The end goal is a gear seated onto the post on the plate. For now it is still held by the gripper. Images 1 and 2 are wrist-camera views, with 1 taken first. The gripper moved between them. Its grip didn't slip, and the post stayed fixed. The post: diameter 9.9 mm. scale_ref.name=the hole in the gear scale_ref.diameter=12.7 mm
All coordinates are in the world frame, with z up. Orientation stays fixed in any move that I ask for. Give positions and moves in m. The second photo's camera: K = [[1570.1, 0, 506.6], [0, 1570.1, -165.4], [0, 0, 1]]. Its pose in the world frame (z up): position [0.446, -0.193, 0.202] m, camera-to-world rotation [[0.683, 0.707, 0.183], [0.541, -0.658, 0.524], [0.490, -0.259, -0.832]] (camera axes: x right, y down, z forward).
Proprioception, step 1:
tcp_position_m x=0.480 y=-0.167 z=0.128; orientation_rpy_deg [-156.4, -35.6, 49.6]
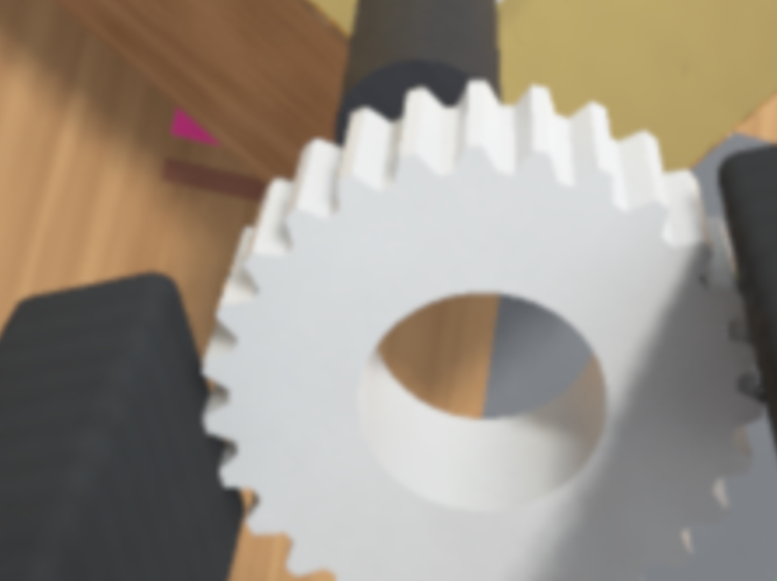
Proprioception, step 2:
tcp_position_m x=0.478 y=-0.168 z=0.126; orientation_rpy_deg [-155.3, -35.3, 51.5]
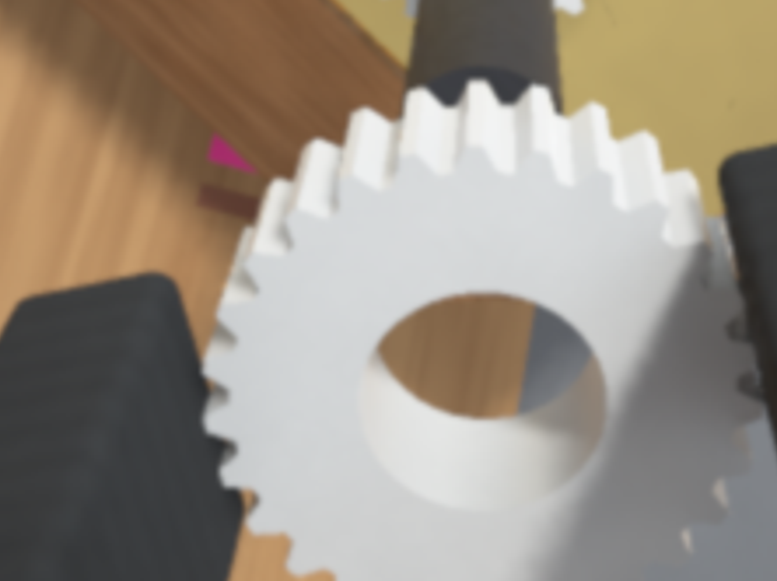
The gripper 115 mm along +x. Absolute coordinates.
x=0.593 y=-0.168 z=0.126
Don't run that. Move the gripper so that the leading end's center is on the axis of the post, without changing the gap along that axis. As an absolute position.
x=0.472 y=-0.164 z=0.129
